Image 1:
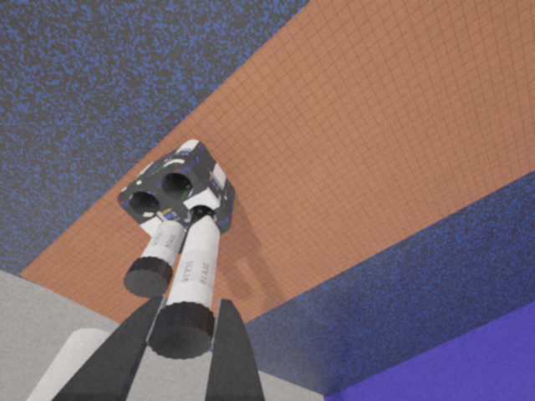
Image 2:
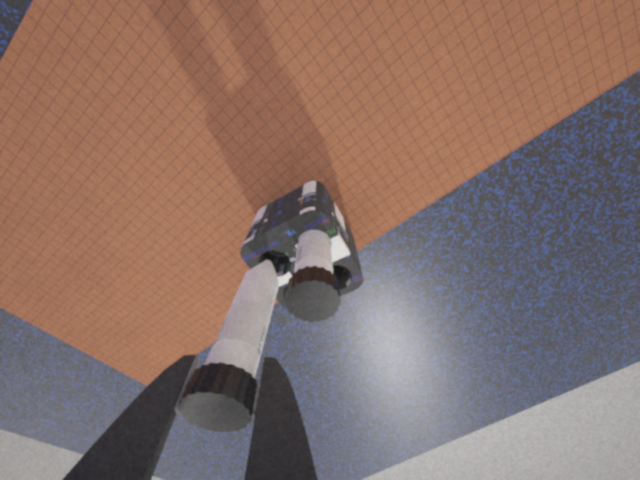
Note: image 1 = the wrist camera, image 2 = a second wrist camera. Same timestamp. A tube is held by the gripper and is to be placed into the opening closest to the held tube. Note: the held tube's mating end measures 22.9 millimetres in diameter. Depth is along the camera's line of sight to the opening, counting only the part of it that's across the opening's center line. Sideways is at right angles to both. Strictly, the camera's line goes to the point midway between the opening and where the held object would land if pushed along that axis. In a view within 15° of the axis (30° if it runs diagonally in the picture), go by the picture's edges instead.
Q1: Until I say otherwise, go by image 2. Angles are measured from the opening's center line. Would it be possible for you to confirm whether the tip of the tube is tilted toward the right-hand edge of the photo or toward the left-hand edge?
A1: It is tilted toward the right-hand edge.

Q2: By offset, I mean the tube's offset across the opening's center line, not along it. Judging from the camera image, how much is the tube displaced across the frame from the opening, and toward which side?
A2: 4.9 mm toward the left

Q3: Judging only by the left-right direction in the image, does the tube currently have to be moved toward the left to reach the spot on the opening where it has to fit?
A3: No
